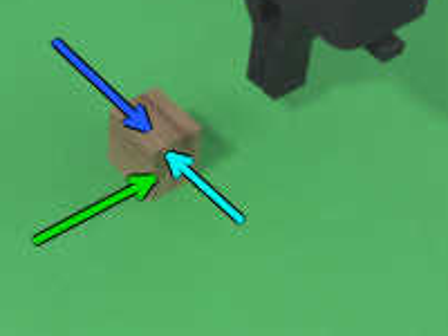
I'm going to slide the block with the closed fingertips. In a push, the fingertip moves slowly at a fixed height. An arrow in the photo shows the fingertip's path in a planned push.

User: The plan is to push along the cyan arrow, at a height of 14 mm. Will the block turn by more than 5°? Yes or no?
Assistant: No
